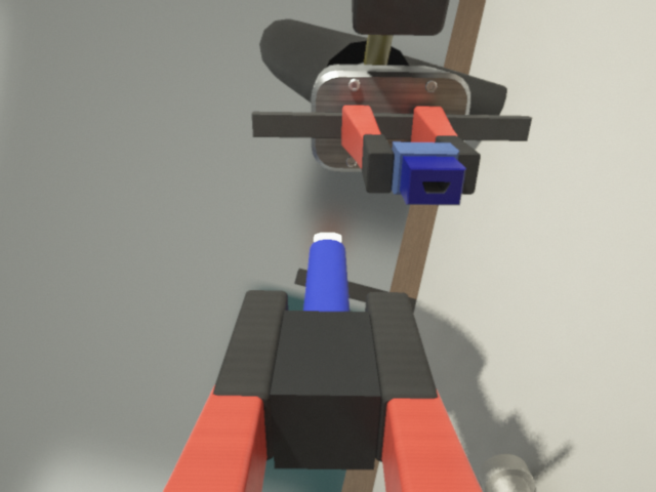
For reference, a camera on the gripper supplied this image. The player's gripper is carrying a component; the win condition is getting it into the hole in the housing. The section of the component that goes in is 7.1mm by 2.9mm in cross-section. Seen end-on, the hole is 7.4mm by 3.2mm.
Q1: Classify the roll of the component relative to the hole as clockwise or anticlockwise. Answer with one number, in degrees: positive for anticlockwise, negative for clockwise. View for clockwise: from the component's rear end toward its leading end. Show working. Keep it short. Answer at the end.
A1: Across its leading end, its midline runs from (320, 235) to (335, 236)
Matched to the hole, that would run from (320, 235) to (335, 236)
So it's rolled about 0°
Answer: 0
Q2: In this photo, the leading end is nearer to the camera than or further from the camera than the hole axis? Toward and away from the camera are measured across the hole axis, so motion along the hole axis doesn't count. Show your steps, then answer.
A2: Leading end at (327, 236), hole at (435, 187)
Gap along the axis ≈ 0.1 mm
Pushed straight in, it lands at (327, 235)
Its miss has a component of 16.1 px further from the camera
Scale that way ≈ 3.49 px/mm
Offset = 16.1 / 3.49 = 4.6 mm
Answer: Further
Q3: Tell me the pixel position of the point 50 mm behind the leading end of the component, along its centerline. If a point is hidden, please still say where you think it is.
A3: (325, 358)
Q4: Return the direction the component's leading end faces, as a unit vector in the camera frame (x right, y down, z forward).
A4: [0.01, -0.43, 0.90]
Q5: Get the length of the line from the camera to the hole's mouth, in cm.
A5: 11.6 cm
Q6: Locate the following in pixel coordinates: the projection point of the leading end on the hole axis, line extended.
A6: (435, 187)
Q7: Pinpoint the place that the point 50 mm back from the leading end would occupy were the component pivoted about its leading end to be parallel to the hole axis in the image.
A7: (325, 358)
